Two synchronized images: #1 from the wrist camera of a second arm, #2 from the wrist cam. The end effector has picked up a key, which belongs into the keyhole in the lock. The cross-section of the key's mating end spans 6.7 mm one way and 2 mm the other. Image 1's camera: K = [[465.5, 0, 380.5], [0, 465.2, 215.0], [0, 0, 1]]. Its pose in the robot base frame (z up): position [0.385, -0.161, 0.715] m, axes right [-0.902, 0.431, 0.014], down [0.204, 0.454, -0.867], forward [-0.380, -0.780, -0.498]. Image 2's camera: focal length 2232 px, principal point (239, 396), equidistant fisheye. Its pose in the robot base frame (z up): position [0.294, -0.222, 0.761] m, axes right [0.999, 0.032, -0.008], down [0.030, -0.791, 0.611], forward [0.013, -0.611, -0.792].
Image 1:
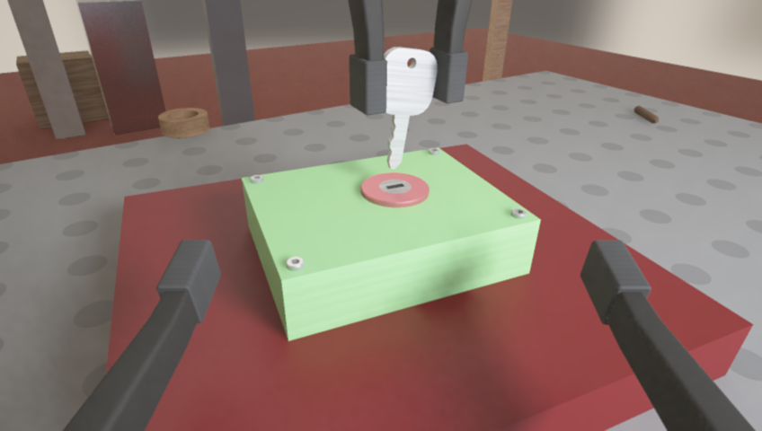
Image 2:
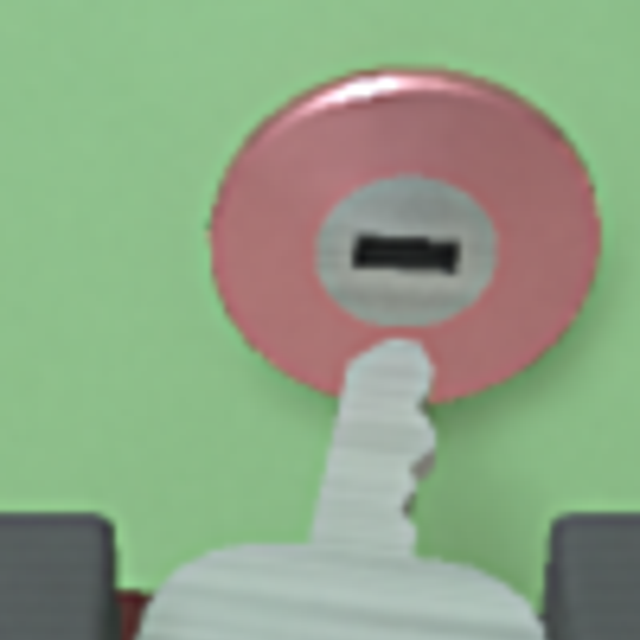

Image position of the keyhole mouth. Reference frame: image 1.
(395, 186)
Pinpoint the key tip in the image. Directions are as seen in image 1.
(391, 168)
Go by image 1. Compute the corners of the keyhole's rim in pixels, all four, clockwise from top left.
(385, 186), (402, 183), (405, 186), (388, 189)
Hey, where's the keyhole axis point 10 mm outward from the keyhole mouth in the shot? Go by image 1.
(395, 163)
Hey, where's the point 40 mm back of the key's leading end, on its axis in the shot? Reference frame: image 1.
(409, 64)
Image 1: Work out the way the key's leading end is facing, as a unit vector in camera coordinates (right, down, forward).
[-0.15, 0.90, 0.40]
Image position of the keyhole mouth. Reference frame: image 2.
(406, 253)
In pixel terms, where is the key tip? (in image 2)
(403, 352)
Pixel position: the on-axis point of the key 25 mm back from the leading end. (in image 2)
(353, 607)
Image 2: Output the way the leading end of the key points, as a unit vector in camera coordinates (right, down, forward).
[0.17, -0.62, 0.76]
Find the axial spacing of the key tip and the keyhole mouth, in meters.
0.0064 m
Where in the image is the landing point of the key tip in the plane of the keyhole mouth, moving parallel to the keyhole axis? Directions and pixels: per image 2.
(399, 298)
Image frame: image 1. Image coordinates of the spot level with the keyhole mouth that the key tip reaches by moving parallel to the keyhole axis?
(391, 182)
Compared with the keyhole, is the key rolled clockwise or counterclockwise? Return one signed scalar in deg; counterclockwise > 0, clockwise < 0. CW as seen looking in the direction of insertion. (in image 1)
5
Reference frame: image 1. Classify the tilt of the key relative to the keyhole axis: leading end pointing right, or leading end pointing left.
left
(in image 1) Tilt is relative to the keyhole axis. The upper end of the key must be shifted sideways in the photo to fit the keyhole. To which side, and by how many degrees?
Left, 8°
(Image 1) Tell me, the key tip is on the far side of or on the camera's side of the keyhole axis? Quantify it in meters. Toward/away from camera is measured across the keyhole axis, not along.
far side, 0.0035 m
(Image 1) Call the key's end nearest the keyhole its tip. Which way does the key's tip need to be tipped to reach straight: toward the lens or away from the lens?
Away from the lens, by 6°.
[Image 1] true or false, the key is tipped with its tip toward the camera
true
